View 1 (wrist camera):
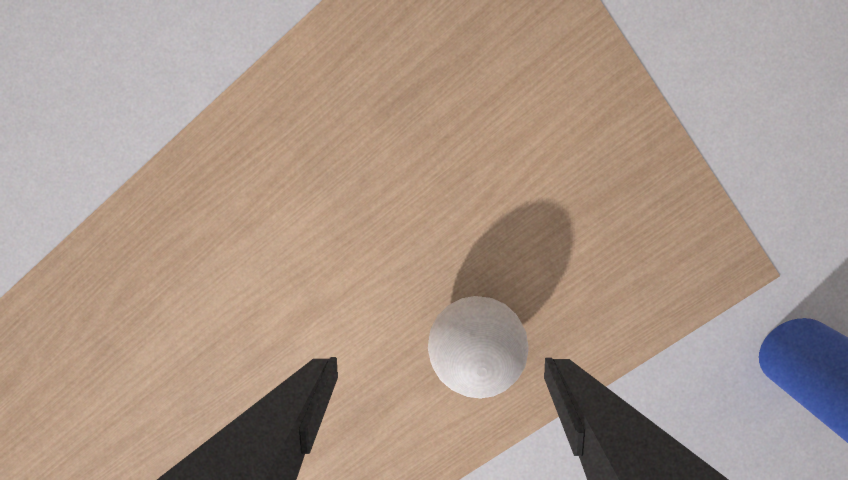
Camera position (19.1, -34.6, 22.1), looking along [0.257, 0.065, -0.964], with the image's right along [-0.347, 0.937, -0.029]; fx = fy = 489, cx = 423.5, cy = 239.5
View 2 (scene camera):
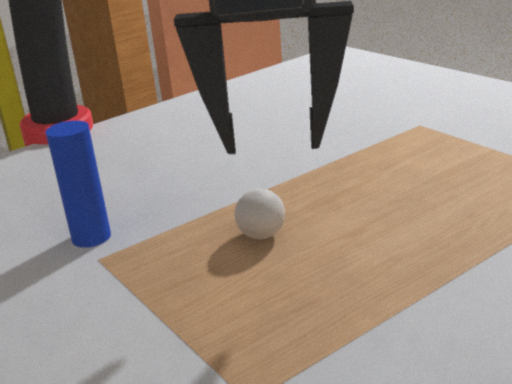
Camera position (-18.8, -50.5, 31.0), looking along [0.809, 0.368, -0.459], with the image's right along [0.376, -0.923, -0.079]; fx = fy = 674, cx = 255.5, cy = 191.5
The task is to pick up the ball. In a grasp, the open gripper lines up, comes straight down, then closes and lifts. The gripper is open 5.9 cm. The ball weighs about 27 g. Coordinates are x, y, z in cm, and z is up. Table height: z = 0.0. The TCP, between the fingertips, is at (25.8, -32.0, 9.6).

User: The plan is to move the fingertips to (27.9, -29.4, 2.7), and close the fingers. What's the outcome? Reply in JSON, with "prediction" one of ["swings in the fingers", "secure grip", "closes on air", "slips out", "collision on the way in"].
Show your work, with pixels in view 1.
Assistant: Open fingertips: (410, 344) and (546, 344)
Their height above the table: 2.7 cm
Way in: clear.
The fingers overlap it by 1.8 cm from their tips.
Width at the pads: 4.2 cm
Once gripped, the pads press on it about 10° from head-on.
Weight: about 27 g
Center of mass: (477, 345), 0.3 cm horizontally from the middle of where it's gripped
The pads can hold that.
Answer: {"prediction": "secure grip"}

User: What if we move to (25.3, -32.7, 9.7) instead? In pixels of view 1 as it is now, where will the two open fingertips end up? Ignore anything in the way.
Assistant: (320, 345) and (530, 345)
